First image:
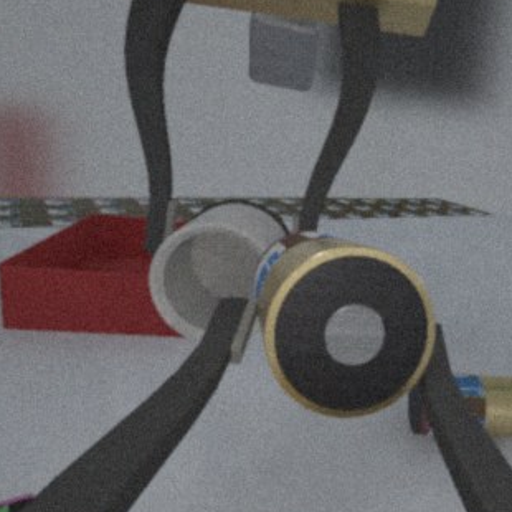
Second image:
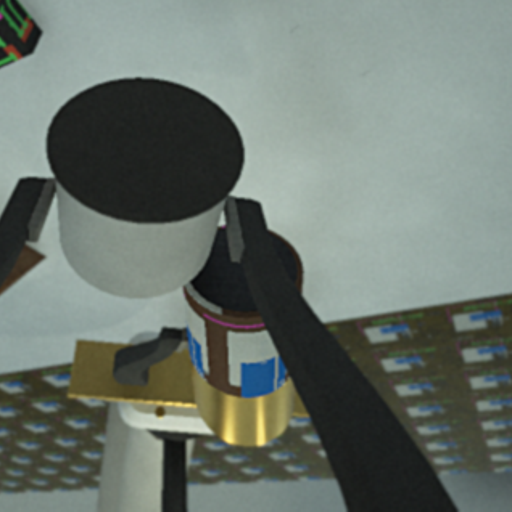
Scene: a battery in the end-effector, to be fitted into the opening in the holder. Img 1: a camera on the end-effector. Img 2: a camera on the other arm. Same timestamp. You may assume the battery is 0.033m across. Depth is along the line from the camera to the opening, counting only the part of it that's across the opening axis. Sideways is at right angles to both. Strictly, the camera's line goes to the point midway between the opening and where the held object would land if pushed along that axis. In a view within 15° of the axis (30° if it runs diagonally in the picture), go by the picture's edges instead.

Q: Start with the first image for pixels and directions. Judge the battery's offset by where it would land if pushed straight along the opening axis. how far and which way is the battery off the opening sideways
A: 24.9 mm right

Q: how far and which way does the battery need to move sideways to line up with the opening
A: 24.9 mm left

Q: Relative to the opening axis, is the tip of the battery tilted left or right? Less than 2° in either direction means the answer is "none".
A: Left

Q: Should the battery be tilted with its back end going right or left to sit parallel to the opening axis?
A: Left

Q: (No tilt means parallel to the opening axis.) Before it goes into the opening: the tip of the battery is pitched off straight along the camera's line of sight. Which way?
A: Away from the lens

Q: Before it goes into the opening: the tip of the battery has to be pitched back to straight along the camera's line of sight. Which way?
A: Toward the lens

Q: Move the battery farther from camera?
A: Yes

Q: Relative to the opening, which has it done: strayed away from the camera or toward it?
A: toward
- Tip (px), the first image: (307, 284)
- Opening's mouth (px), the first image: (215, 285)
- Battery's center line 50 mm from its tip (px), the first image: (341, 320)
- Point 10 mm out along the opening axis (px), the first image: (206, 297)
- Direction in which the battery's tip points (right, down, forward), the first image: [-0.24, -0.09, 0.97]
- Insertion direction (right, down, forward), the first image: [-0.01, -0.27, 0.96]
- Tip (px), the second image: (240, 264)
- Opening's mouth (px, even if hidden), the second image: (137, 226)
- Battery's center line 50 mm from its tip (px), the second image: (243, 373)
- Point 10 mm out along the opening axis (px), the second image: (134, 246)
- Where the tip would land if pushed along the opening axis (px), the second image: (244, 255)
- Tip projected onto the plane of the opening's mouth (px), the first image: (308, 279)
